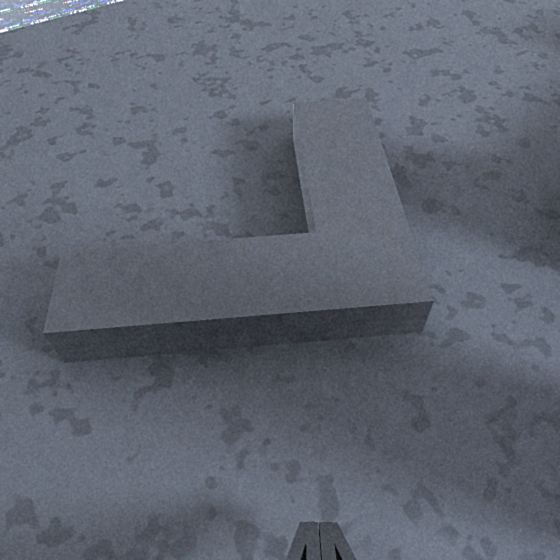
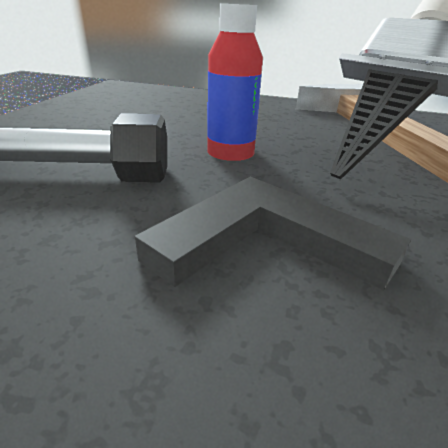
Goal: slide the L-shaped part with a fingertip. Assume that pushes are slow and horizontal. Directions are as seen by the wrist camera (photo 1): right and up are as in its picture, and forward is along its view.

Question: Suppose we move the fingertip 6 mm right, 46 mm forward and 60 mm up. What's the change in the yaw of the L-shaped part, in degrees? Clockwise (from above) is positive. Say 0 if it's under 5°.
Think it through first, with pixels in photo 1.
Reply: The push goes from (318, 532) to (325, 263).
In photo 1, it goes mostly up.
The center of mass is at (285, 240). Projected to the push's height, it's at (285, 233).
The push's line passes right of the center of mass.
Pushing up, right of the center of mass, turns it counterclockwise.
Answer: -8

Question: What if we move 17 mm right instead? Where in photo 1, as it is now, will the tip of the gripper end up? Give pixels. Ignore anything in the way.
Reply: (398, 532)
